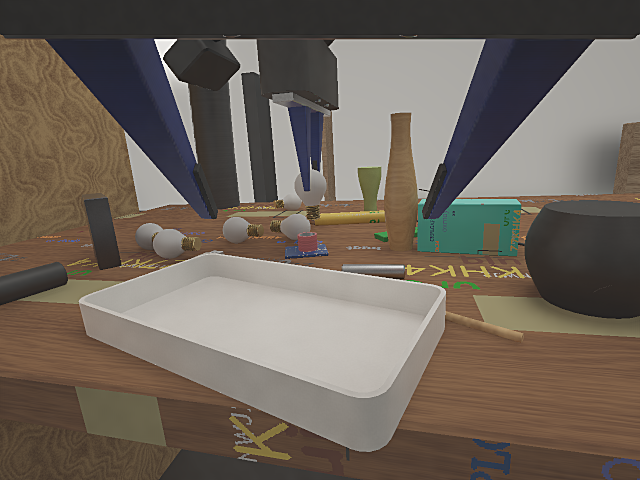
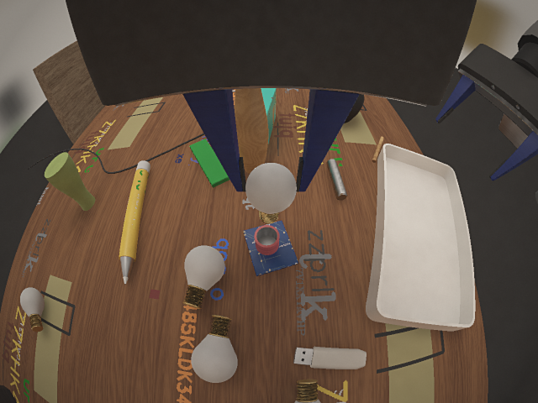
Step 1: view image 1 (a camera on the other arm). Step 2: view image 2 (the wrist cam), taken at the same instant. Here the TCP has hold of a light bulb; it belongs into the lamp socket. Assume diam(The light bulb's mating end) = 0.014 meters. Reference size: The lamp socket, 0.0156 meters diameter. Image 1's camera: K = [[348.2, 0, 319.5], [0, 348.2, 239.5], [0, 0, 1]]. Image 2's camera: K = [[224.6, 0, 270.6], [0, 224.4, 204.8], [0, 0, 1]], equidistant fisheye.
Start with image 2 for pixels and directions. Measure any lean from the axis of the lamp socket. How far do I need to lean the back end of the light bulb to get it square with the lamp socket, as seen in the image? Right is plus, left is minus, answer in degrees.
-3°
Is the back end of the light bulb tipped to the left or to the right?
right
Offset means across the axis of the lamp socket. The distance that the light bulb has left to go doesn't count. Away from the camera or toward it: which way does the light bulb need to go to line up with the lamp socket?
toward
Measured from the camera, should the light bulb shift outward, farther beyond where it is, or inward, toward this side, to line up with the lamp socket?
Inward
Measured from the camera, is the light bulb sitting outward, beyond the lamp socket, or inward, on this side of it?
Outward
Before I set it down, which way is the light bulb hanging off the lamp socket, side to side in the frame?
Right
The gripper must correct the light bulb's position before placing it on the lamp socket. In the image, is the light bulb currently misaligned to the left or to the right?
To the right
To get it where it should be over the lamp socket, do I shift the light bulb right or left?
left
